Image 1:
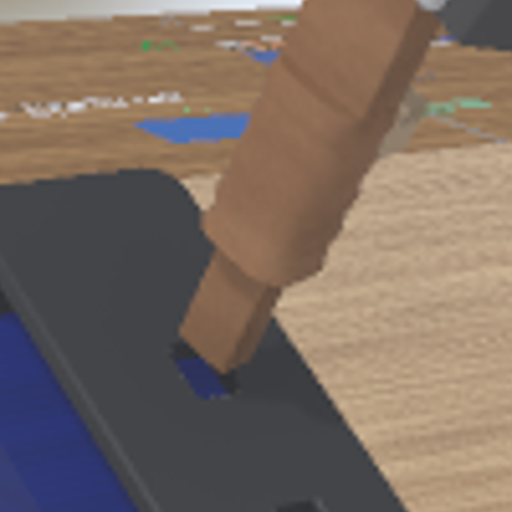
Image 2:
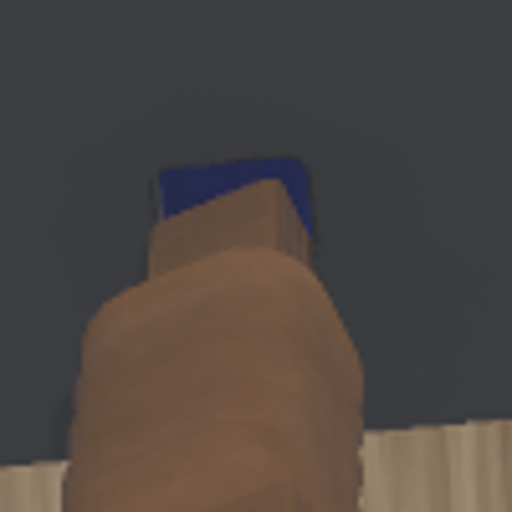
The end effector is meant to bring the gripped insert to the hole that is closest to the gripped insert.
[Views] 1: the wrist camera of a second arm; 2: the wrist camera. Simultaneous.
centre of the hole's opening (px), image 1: (205, 368)
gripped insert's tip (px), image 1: (213, 347)
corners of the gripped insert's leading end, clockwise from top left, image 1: (175, 333), (204, 318), (251, 360), (222, 376)
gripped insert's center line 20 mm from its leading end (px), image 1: (294, 175)
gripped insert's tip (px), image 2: (232, 239)
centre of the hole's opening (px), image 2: (234, 215)
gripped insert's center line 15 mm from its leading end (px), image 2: (220, 397)
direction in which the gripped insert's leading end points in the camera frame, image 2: [-0.04, -0.36, 0.93]
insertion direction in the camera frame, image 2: [-0.03, -0.31, 0.95]
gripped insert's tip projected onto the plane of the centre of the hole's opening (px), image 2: (235, 216)
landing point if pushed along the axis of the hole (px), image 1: (204, 367)
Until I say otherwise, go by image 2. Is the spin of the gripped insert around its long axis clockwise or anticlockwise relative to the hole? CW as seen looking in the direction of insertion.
anticlockwise
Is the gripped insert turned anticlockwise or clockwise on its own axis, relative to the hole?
anticlockwise
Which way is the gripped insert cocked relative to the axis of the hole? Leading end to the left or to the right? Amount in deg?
1 deg left
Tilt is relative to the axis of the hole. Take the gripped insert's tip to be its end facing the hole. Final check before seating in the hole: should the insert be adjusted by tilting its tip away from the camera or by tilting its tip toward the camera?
It should be adjusted by tilting its tip 3° away from the camera.
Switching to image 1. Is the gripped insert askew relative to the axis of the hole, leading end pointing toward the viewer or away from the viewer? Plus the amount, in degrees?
2 deg toward
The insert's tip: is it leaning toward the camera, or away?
toward
